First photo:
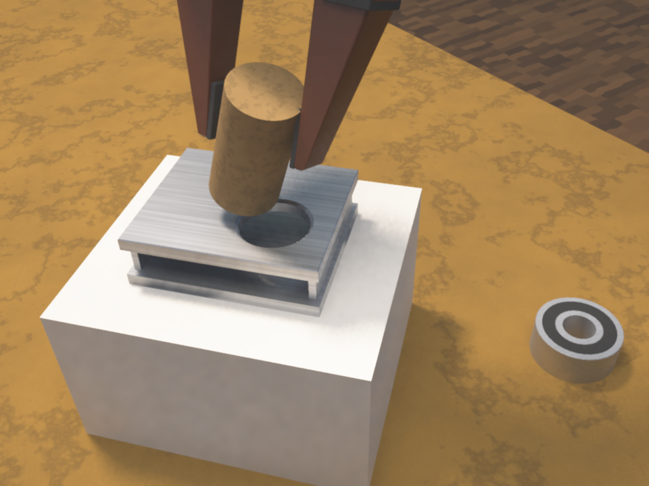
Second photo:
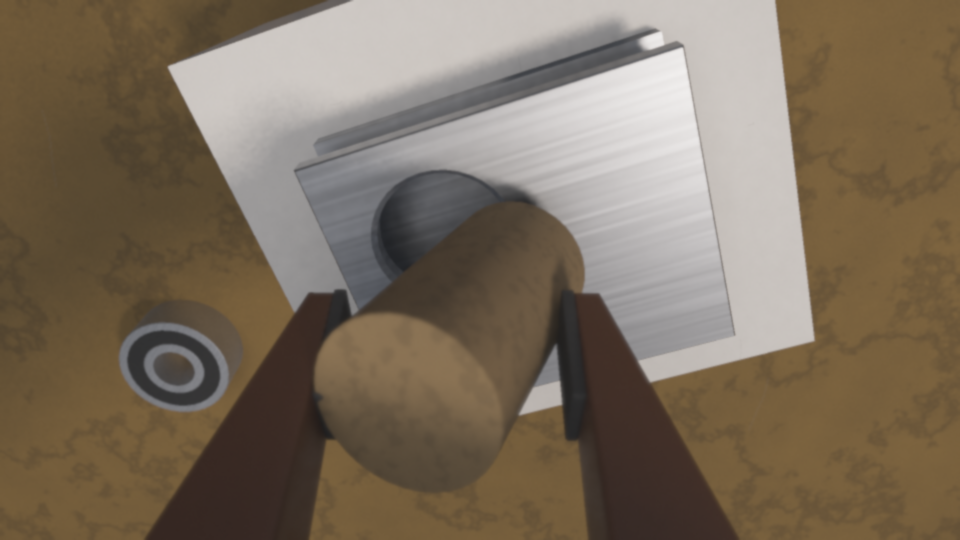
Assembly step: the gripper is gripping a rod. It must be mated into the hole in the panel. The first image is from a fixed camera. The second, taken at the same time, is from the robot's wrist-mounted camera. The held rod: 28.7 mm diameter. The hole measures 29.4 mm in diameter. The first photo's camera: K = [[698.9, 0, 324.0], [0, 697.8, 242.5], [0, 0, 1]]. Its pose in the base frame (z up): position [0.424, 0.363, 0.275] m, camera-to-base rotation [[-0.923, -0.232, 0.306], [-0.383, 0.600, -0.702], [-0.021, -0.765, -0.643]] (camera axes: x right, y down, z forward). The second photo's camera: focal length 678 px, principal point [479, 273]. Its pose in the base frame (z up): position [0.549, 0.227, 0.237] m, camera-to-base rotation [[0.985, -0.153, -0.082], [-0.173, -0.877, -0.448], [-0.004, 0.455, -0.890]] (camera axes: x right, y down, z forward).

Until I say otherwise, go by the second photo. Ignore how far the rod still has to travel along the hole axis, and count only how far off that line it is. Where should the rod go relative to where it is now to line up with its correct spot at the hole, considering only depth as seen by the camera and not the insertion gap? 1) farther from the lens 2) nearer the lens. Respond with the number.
2
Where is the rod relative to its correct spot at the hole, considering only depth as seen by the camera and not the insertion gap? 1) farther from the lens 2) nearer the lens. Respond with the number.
1
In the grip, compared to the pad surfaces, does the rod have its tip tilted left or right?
right
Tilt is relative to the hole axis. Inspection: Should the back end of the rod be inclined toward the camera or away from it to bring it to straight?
The back end should be inclined 4° away from the camera.
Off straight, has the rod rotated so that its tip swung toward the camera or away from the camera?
Away from the camera
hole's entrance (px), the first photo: [274, 222]
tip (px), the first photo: [244, 187]
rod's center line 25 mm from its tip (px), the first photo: [253, 145]
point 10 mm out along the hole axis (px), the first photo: [272, 202]
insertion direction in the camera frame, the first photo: [0.02, 0.77, 0.64]
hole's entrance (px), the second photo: [443, 239]
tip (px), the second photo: [516, 268]
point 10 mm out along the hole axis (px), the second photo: [441, 259]
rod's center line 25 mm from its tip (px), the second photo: [474, 320]
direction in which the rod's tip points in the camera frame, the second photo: [0.34, -0.37, 0.86]
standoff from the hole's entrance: 10 mm
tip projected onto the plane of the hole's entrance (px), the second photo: [514, 248]
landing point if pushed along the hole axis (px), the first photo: [246, 207]
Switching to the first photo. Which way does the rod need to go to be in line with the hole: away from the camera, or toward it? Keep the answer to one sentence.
It needs to go toward the camera.
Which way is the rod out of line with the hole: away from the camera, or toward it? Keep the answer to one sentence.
It is out of line away from the camera.
